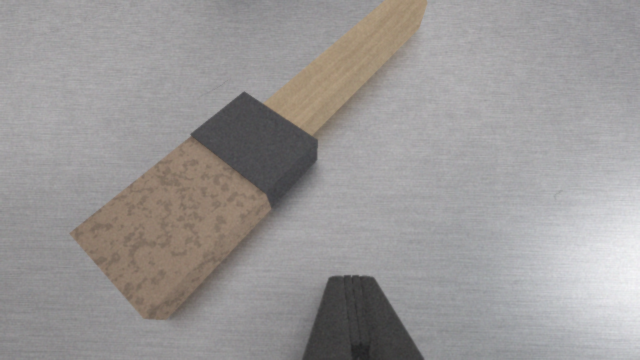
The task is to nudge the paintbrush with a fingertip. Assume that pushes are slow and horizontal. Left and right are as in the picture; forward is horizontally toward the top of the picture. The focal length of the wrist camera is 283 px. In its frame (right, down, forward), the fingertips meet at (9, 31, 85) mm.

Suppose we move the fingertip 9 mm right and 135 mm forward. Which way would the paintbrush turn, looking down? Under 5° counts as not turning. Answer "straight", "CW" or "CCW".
CCW
